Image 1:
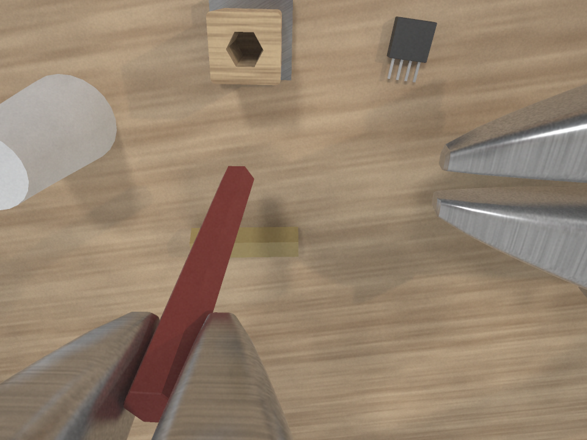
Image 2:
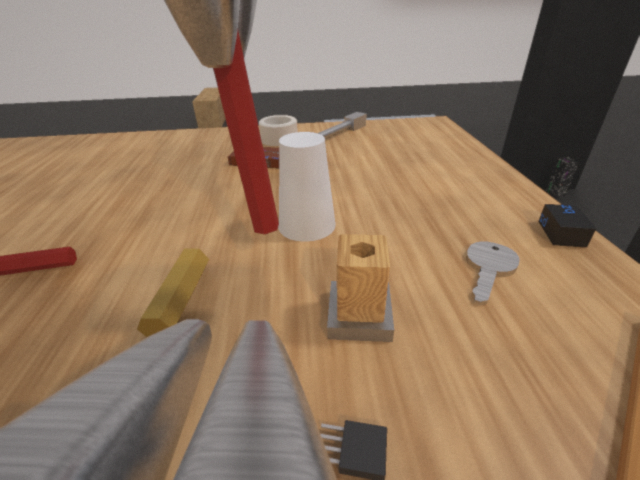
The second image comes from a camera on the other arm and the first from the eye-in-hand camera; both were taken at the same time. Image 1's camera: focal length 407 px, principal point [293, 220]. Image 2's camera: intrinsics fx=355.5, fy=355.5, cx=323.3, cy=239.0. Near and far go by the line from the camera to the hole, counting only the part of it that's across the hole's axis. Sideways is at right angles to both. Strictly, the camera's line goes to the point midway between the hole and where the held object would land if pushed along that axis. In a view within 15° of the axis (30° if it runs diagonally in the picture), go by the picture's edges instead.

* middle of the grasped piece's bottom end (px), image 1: [238, 178]
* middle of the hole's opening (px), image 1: [244, 49]
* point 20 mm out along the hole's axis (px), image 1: [238, 59]
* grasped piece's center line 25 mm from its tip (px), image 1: [222, 221]
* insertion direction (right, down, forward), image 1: [-0.02, -0.49, 0.87]
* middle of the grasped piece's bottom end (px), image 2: [267, 228]
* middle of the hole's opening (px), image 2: [362, 249]
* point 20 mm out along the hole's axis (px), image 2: [364, 207]
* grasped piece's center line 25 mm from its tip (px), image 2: [253, 170]
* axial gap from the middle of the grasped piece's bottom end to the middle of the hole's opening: 7 mm
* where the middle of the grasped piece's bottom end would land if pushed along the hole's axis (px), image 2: [269, 243]
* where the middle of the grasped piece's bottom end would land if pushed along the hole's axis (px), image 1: [240, 170]
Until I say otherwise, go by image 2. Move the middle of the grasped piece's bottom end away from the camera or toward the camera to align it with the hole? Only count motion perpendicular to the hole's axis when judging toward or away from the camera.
toward
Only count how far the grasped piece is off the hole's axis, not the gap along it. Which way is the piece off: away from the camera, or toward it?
away
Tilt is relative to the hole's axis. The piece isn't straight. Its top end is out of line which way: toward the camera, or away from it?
away
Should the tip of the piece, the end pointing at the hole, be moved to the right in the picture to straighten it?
No
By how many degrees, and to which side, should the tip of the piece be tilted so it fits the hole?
5.7° to the left
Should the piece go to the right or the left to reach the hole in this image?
The right
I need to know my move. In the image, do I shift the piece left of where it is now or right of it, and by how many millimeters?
Right of it, 39 mm
